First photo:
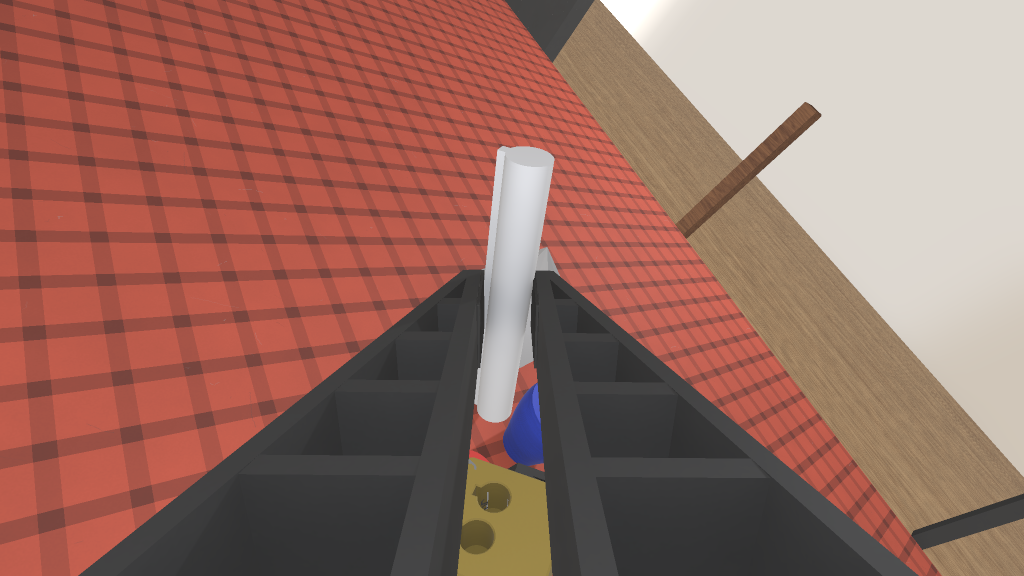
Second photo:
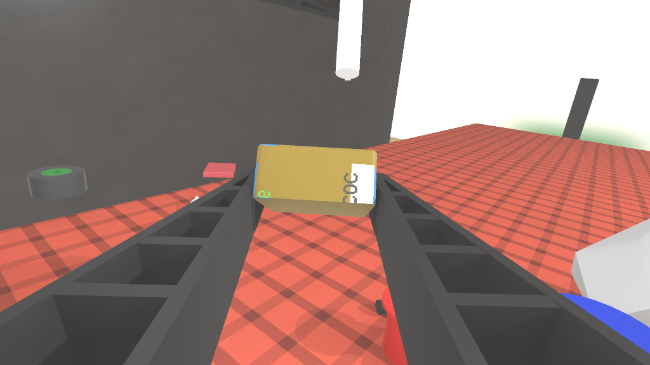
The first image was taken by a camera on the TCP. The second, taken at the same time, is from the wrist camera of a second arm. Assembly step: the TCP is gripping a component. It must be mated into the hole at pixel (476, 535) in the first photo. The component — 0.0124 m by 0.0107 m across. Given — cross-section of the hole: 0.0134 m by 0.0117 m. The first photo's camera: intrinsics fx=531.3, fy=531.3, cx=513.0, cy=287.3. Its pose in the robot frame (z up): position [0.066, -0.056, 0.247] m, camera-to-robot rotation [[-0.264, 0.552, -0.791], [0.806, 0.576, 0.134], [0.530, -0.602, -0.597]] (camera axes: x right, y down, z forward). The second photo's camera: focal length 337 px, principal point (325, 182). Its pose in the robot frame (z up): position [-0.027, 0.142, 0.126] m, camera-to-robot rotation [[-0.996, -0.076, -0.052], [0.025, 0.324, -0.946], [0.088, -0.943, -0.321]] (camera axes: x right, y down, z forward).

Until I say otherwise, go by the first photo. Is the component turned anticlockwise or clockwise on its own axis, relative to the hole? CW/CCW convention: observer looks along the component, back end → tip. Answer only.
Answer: Clockwise

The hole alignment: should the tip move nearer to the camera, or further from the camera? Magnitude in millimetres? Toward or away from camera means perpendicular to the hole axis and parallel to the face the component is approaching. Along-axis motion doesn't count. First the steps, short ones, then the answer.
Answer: The first photo: tip at (494, 408), hole at (476, 535)
The second photo: tip at (347, 73), hole at (302, 164)
Let g be the gap along the axis, d the offset away from the first photo's camera, and s the offset to the right in the first photo
s ≈ 4.6 mm
In the first photo it looks 35.3 mm out along the axis: 0.49 g + 0.87 d - 0.02 s = 35.3
In the second photo it looks 42.4 mm out along the axis: 0.97 g - 0.07 d + 0.24 s = 42.4
Solving: g = 43.7 mm, d = 16.1 mm
Final answer: 16.1 mm nearer

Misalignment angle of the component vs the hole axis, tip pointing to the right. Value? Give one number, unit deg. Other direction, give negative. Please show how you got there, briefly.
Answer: Tip at (494, 408)
50 mm back along its center line: (512, 277)
If it were straight, that would be at (499, 273)
The difference has a component of 13.2 px to the right
At about 3.98 px/mm, that's 13.2 / 3.98 = 3.3 mm
Its back end leans asin(3.3 / 50) = 4° that way, so its tip points to the left
Final answer: -4

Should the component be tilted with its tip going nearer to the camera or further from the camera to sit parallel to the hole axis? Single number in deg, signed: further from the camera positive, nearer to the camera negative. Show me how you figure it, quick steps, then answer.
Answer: If it were straight, the component would be seen about 41° from end-on
It's seen about 40° from end-on
Its back end leans 41 - 40 = 1° nearer to the camera, so its tip points further from the camera
Final answer: -1

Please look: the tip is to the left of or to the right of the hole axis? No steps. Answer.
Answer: Right

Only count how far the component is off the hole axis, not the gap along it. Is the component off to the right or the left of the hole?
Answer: It's off to the right.
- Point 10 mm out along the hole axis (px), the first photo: (476, 518)
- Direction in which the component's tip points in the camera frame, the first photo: [-0.11, 0.79, 0.60]
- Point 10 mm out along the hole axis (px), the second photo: (304, 141)
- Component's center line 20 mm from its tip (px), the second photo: (349, 32)
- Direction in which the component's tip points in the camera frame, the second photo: [-0.06, 0.99, -0.13]
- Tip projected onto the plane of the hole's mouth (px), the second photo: (342, 167)
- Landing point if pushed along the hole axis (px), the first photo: (491, 492)

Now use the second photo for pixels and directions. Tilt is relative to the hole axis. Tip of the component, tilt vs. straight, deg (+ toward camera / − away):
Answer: -4°

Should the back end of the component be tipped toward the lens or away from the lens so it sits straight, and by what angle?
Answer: Away from the lens, 4°
